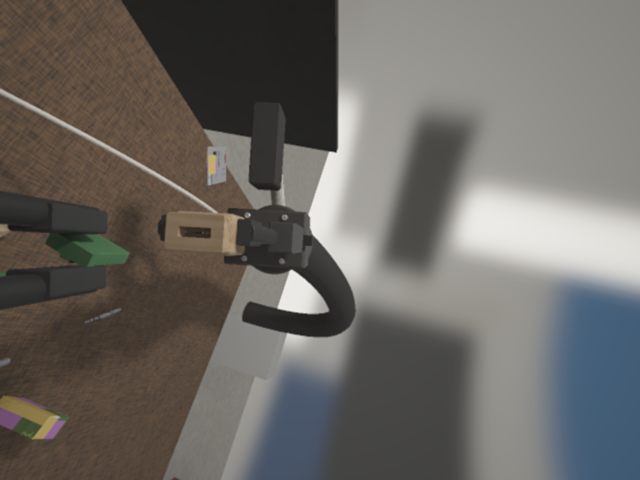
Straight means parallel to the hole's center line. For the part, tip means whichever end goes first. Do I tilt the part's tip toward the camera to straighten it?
No.
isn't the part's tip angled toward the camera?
yes
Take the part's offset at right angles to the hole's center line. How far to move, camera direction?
17.7 mm toward the camera.
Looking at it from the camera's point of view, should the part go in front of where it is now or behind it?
front
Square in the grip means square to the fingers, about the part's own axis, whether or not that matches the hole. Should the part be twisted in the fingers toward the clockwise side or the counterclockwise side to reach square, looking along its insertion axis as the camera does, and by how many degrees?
the counterclockwise side, 28 degrees
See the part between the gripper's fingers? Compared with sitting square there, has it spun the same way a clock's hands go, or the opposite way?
It has spun the same way as a clock's hands, by 28°.
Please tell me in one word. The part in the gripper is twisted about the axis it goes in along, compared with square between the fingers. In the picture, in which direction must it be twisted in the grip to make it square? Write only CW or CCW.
CCW
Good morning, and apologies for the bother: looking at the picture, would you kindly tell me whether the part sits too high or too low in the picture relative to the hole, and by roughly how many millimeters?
Too low, by 8.0 mm
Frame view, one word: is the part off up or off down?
down
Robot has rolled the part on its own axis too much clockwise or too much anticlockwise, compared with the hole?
clockwise
